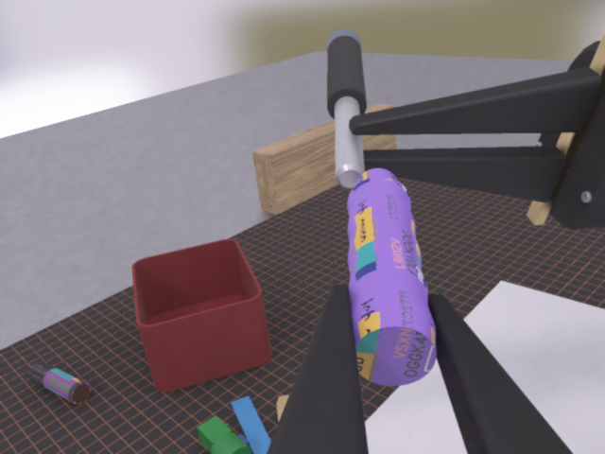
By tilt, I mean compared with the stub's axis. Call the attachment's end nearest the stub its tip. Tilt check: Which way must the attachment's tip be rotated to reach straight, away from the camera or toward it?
The tip must be rotated 5.7° toward the camera.
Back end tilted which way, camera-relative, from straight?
Toward the camera.
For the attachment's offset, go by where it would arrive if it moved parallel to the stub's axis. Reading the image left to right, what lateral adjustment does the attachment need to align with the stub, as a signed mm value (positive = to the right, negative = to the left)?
-9.7 mm
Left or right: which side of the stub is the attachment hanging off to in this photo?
right
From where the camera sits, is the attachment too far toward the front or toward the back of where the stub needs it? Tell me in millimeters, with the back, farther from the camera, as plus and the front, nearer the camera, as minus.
+1.8 mm
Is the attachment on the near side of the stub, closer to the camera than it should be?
No
